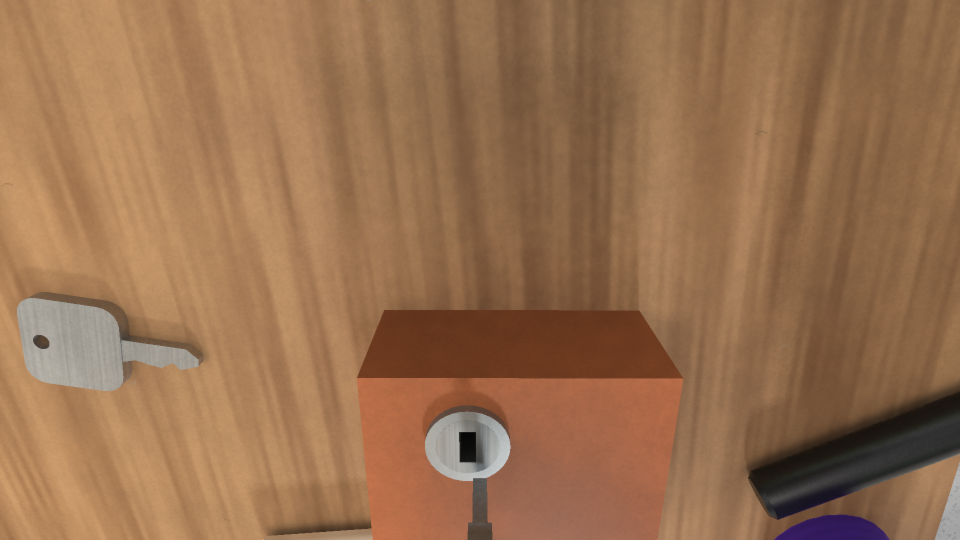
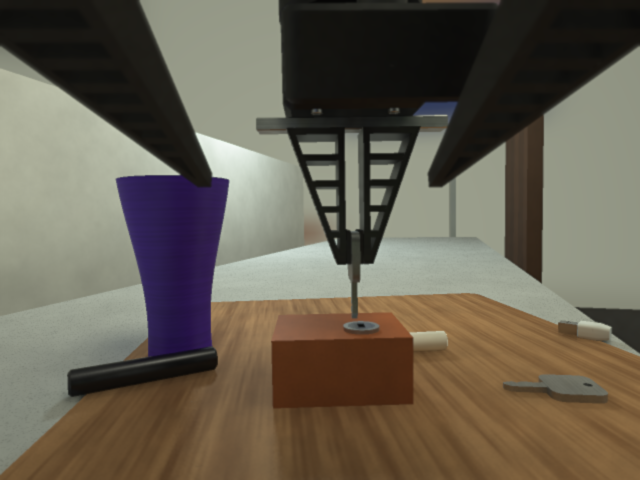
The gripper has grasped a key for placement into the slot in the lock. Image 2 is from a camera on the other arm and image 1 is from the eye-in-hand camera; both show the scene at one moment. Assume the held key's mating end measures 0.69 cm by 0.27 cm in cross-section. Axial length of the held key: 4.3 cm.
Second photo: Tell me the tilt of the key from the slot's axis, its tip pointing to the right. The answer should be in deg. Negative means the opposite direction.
0.2
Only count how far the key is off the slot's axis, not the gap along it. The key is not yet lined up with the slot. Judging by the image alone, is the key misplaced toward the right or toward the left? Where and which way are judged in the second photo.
Toward the left
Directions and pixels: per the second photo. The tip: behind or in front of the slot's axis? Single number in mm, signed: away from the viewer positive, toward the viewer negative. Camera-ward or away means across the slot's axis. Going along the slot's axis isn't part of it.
6.4
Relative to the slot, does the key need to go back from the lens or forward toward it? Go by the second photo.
Forward toward the lens, 6.4 mm.
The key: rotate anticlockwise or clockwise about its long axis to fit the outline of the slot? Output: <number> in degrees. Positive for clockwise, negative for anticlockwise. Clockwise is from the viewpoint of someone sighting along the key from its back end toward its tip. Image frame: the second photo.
0.0
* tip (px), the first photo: [480, 481]
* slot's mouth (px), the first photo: [467, 447]
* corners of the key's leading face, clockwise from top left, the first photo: [473, 477], [486, 477], [486, 486], [473, 486]
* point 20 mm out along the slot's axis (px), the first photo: [464, 529]
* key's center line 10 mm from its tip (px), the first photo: [480, 522]
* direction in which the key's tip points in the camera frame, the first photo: [0.00, -0.36, 0.93]
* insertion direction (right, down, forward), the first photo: [0.00, -0.36, 0.93]
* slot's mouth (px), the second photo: [361, 325]
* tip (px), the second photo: [354, 317]
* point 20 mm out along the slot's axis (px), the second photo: [360, 283]
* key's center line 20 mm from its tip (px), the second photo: [353, 277]
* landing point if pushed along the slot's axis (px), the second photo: [354, 322]
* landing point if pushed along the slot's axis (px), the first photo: [480, 474]
